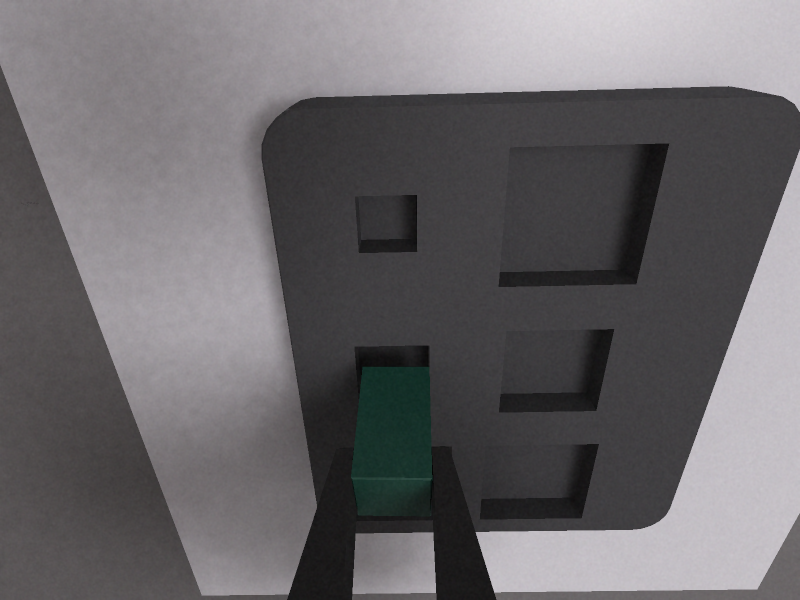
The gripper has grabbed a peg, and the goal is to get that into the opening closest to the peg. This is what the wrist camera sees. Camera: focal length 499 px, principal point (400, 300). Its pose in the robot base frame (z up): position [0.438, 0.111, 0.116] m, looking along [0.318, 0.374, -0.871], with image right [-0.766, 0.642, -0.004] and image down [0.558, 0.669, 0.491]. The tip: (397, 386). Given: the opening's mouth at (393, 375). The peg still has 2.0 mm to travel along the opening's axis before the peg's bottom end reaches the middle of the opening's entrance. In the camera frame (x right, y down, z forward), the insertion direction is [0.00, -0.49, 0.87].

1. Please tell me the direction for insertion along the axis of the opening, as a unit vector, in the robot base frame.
[0.00, 0.00, -1.00]
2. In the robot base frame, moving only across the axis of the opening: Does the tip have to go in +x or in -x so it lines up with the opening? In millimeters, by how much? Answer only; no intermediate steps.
0.4 mm -x
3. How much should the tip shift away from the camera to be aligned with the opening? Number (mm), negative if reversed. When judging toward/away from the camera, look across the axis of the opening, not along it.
-1.8
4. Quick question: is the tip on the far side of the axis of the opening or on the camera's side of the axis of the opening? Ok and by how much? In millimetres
1.8 mm to the far side
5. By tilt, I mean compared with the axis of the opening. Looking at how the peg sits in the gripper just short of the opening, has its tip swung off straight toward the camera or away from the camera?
Its tip has swung 12° toward the camera.
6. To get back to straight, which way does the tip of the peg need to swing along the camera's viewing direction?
Away from the camera
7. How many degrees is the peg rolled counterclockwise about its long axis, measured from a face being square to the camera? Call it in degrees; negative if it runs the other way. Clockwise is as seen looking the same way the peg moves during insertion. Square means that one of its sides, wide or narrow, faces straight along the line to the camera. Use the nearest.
3
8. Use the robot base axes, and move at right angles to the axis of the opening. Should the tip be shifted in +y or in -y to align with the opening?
-y
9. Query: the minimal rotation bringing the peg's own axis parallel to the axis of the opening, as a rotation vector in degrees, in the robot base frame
[9, -9, 0]
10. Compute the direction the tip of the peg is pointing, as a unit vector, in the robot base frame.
[-0.15, -0.15, -0.98]
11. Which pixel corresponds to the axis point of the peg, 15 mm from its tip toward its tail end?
(395, 439)
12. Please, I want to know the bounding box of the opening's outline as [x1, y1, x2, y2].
[354, 345, 429, 404]
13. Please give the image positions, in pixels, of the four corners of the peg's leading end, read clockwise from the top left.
(362, 365), (429, 365), (428, 406), (367, 406)
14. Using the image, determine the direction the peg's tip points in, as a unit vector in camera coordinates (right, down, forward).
[0.02, -0.66, 0.75]
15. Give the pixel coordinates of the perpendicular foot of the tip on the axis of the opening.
(392, 380)
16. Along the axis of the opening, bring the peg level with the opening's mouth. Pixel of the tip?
(397, 381)
